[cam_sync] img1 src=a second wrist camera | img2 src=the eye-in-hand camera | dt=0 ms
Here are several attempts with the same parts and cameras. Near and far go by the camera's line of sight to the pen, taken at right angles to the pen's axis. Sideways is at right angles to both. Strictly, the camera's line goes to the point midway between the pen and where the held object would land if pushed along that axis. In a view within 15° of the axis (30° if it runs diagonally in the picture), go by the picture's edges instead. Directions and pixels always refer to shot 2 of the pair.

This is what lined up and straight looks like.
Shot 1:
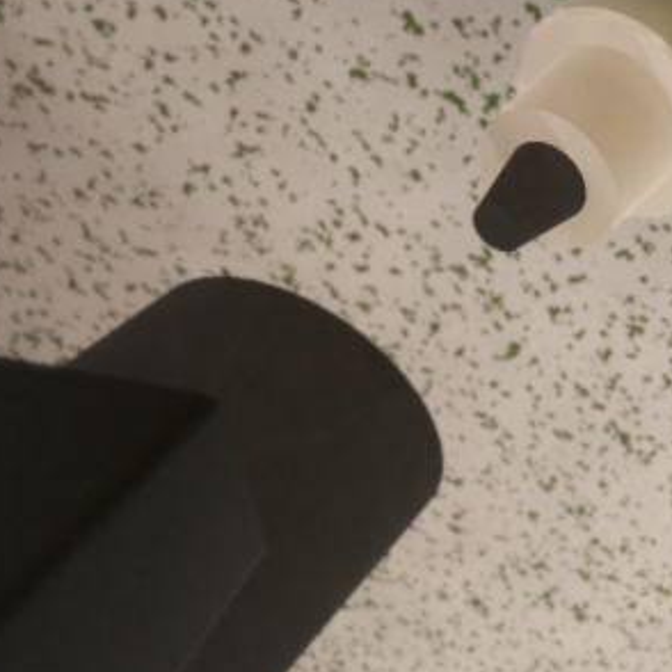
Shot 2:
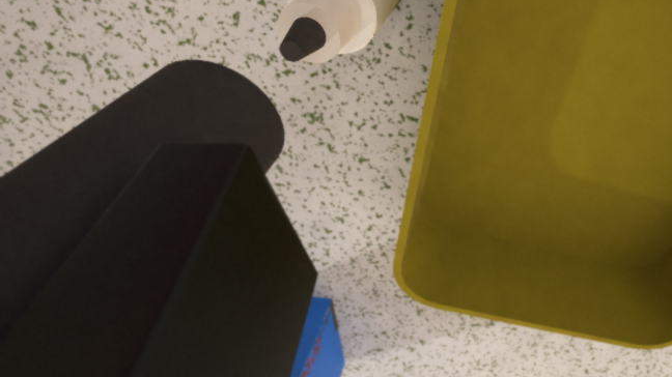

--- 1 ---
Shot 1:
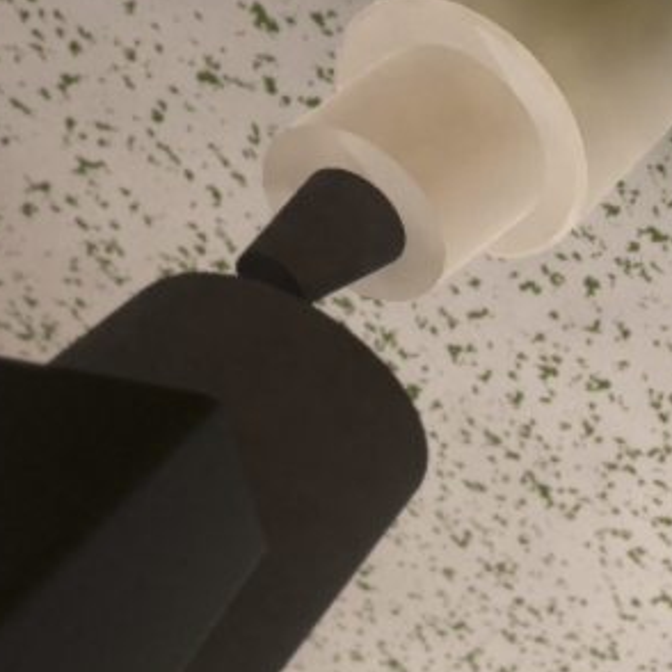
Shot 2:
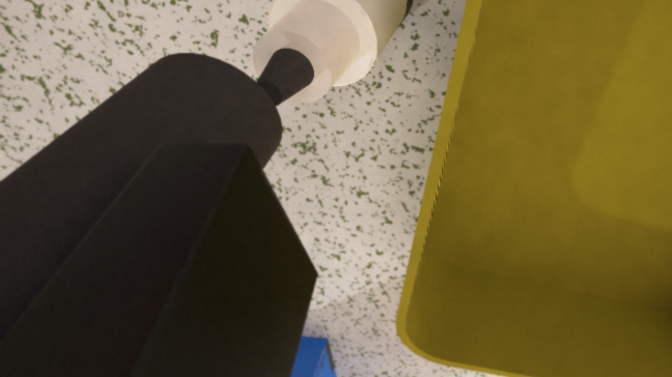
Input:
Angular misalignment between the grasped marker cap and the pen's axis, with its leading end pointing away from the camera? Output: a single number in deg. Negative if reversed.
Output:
-2
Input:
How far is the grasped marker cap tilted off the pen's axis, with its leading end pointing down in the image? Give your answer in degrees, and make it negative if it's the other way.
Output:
-3
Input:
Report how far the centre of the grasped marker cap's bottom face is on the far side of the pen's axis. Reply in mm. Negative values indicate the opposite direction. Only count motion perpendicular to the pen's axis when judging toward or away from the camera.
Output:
6

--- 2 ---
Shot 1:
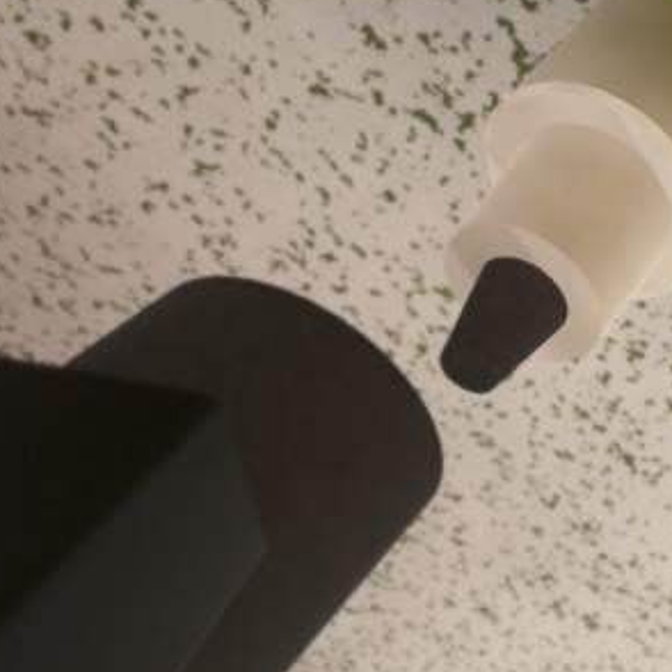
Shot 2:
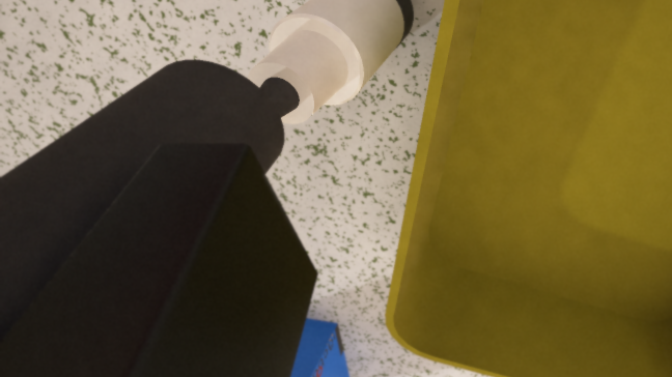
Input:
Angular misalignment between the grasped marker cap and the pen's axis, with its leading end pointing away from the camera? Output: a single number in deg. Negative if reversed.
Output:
5
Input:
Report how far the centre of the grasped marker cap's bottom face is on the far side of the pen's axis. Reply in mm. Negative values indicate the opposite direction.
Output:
-5

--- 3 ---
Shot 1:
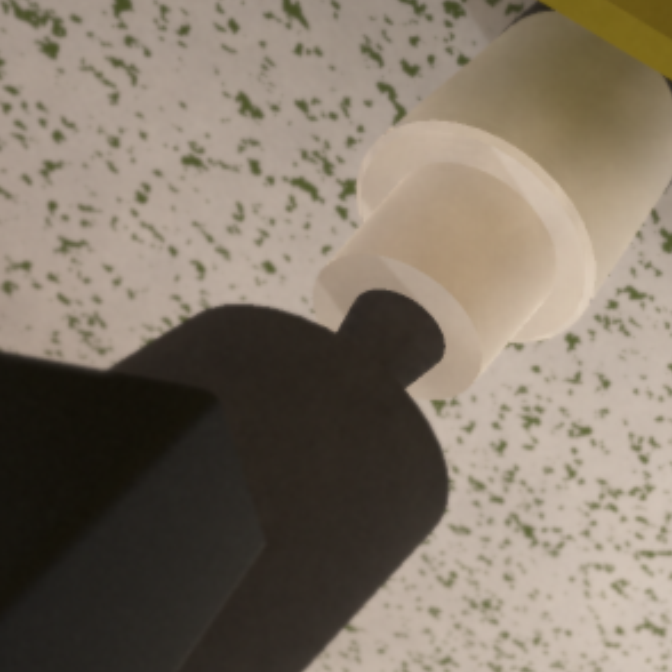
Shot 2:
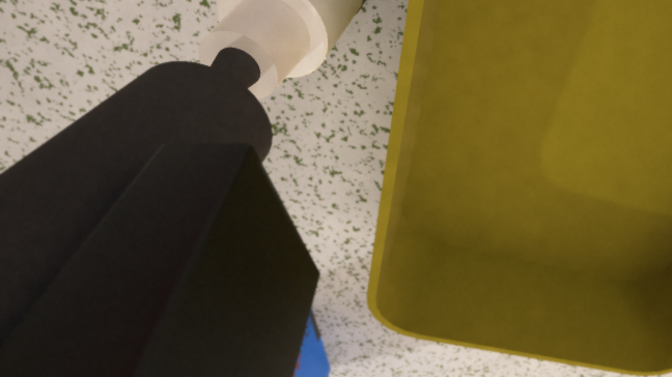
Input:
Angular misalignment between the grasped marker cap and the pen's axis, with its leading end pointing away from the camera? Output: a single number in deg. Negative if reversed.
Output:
6

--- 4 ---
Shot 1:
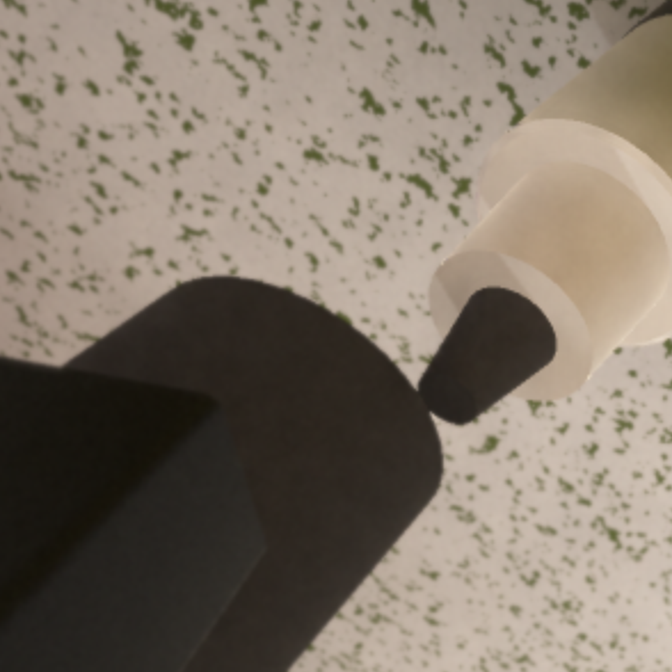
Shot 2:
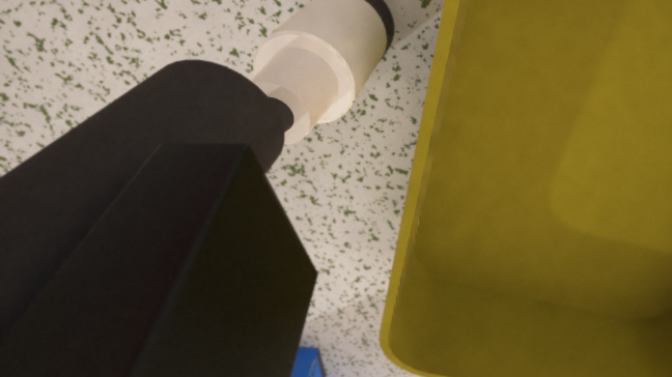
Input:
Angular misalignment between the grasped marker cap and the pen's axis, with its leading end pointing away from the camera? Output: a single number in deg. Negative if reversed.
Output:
0
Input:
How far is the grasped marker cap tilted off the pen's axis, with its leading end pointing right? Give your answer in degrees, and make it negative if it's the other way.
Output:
0
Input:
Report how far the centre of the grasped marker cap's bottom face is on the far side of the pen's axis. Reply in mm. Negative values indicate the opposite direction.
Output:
-4

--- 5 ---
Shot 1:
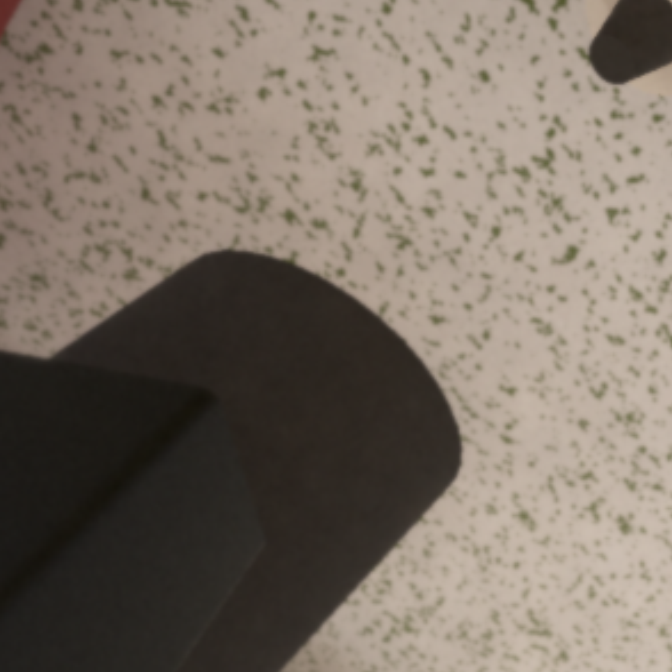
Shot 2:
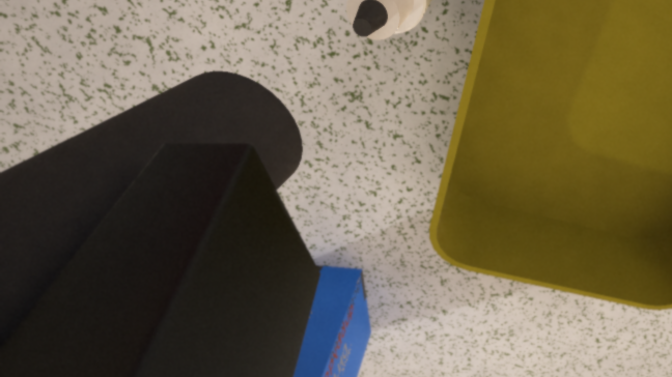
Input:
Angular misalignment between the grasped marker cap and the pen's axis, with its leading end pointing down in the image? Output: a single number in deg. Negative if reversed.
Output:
6
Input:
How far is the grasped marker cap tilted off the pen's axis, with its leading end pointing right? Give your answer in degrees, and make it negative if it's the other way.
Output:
5
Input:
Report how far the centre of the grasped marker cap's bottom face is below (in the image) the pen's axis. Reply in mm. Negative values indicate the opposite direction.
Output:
0
